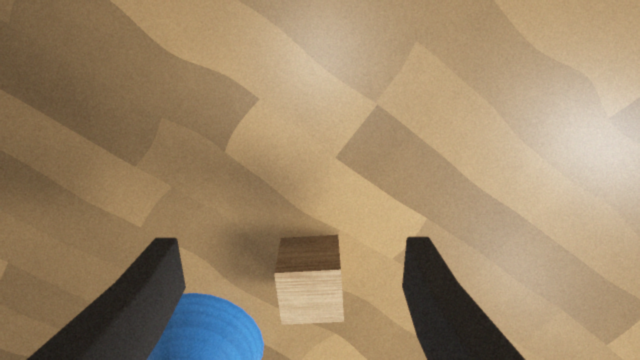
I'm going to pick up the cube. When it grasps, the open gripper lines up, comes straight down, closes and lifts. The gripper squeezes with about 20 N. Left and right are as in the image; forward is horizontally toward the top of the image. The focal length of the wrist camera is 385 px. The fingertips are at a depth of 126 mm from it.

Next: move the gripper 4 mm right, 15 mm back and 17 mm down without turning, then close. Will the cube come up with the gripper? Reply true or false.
true
